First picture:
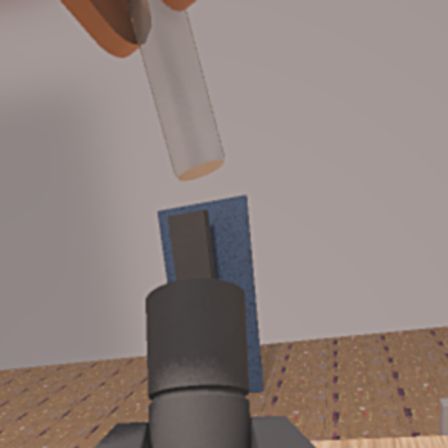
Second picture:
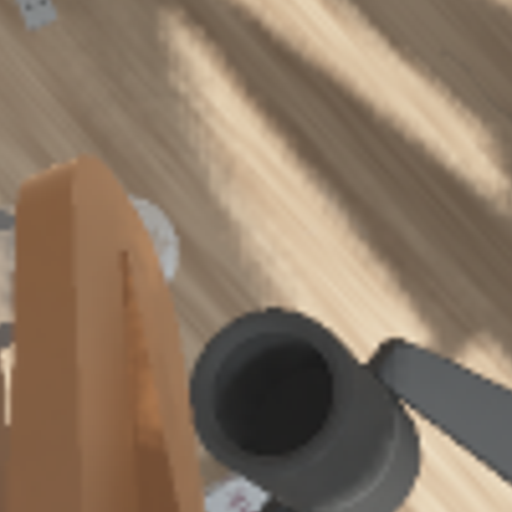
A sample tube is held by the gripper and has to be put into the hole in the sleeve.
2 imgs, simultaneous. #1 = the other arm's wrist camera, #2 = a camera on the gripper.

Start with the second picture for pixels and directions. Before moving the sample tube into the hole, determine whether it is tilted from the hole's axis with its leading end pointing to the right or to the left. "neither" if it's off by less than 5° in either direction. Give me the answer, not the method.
neither

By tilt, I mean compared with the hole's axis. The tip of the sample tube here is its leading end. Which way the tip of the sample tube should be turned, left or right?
It should be turned to the right.

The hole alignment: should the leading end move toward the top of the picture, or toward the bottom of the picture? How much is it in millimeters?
Down, 6.9 mm

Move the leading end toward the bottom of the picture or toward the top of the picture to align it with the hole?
Down

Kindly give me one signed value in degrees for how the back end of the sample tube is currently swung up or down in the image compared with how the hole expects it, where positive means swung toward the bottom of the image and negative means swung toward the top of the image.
+21°

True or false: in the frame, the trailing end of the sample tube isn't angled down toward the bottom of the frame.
False

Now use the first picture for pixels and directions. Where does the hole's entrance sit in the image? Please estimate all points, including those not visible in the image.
(194, 297)

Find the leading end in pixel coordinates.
(200, 171)

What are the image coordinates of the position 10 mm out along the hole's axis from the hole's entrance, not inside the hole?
(192, 245)

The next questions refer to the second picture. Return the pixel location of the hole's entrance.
(268, 390)

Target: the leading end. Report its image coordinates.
(125, 250)

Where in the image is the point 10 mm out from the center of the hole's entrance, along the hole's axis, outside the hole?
(240, 367)

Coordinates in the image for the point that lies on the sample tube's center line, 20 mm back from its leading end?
(61, 263)

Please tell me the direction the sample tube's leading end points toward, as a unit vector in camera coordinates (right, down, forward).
[0.28, 0.02, 0.96]

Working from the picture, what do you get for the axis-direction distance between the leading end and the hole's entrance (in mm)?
29.4 mm

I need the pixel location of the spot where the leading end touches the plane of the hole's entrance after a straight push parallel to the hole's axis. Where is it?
(222, 333)

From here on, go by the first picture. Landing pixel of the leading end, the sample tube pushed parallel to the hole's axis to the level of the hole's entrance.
(206, 311)

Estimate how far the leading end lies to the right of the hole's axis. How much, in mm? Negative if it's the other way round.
2.1

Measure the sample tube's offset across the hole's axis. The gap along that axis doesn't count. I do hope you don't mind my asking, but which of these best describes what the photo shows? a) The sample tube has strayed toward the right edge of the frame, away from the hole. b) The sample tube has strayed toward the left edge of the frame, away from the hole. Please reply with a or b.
a

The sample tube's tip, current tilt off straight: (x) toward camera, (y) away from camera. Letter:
y
